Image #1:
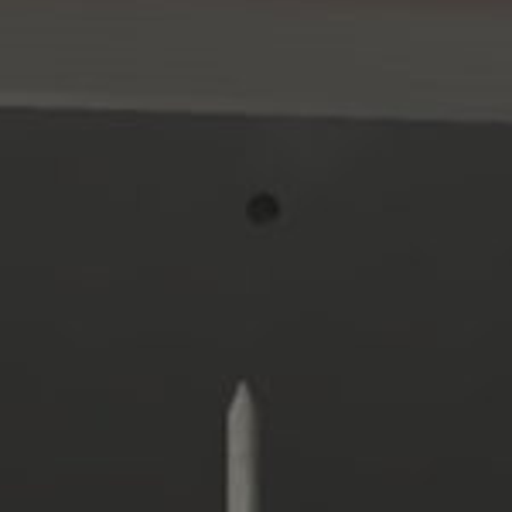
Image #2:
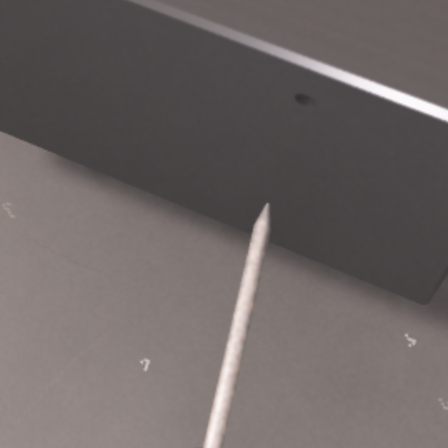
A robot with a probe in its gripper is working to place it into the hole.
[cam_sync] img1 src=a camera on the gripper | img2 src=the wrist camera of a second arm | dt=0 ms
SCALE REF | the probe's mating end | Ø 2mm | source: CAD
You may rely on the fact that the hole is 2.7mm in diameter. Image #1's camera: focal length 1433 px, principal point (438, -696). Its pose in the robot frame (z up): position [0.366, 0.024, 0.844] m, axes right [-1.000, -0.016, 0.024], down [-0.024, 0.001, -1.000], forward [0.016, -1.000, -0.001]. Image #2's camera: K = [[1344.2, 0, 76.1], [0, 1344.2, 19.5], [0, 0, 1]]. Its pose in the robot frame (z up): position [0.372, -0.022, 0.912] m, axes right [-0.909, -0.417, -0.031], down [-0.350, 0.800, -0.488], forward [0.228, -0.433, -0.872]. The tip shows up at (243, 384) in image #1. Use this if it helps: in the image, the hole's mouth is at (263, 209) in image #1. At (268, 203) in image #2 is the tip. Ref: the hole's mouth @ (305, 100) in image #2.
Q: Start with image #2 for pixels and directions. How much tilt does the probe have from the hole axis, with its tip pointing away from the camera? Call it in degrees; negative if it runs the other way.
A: 1
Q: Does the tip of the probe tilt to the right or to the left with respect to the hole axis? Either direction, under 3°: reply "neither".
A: left
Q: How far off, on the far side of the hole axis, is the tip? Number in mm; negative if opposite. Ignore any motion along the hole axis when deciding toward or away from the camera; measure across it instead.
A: 5.6
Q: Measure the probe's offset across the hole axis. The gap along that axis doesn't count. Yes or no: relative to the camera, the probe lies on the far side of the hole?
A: Yes
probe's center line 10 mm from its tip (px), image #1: (243, 494)
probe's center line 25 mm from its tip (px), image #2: (220, 412)
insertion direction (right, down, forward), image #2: [0.42, -0.80, 0.43]
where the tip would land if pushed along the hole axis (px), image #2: (301, 121)
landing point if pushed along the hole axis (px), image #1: (264, 278)
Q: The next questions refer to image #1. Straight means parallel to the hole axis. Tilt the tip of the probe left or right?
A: Right
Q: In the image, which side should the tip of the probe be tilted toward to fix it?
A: Right
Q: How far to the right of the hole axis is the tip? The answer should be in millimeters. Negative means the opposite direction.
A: 1.3
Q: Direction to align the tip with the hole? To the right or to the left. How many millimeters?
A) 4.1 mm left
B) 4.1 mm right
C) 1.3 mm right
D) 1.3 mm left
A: D
